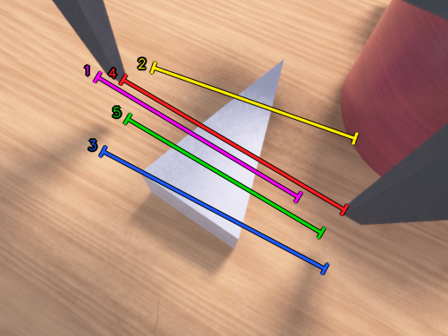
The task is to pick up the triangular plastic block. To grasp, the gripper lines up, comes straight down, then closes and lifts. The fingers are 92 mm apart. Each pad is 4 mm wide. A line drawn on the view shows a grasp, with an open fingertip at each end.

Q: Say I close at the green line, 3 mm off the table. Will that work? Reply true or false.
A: true
